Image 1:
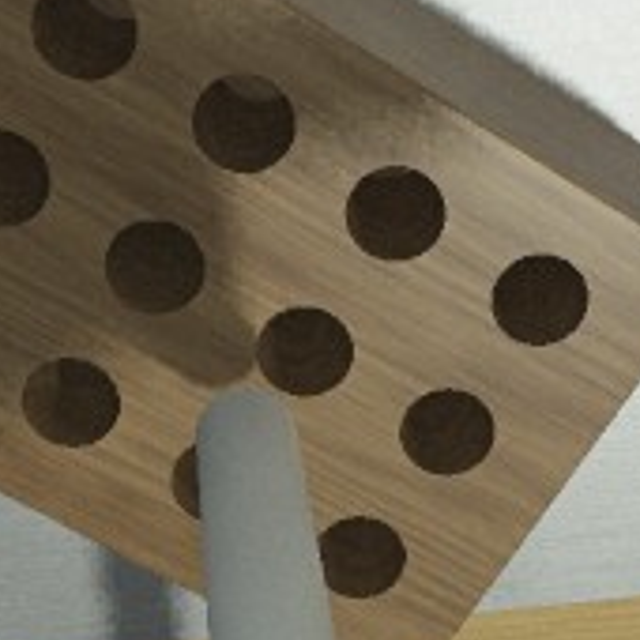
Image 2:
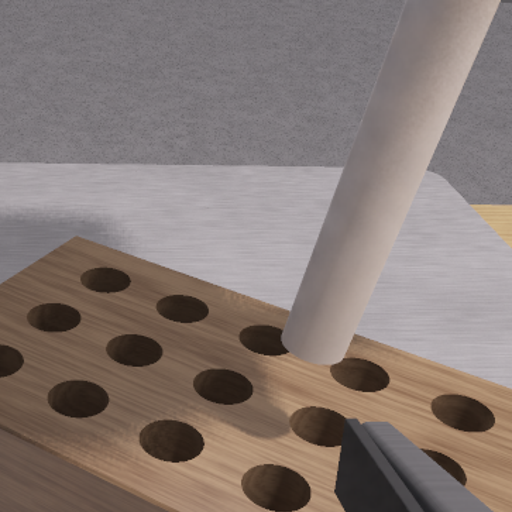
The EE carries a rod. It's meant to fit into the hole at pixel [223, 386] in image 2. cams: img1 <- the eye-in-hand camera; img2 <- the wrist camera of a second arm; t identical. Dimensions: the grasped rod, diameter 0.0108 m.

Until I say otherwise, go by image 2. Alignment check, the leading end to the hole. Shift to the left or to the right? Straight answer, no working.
Left
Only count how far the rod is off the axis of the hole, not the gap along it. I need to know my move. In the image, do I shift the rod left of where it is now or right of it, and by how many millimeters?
Left of it, 14 mm
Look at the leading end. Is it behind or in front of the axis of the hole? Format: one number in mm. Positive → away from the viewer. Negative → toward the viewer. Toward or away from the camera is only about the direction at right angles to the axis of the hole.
-9
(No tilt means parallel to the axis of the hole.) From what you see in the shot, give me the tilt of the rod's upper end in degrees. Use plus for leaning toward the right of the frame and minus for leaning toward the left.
6°
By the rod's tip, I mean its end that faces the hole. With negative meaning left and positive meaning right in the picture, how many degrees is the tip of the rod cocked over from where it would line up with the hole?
-6°
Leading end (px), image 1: [245, 433]
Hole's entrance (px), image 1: [155, 267]
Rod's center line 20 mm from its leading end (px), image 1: [257, 523]
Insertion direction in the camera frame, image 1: [-0.06, -0.35, 0.93]
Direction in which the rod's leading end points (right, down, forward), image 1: [-0.17, -0.37, 0.92]
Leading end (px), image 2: [312, 345]
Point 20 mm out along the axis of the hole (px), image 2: [239, 296]
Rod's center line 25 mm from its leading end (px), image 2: [368, 208]
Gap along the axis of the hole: 19 mm
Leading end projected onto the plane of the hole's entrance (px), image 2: [290, 430]
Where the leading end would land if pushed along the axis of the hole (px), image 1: [255, 366]
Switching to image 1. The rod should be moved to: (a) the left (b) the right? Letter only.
a
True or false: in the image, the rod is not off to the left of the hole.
True
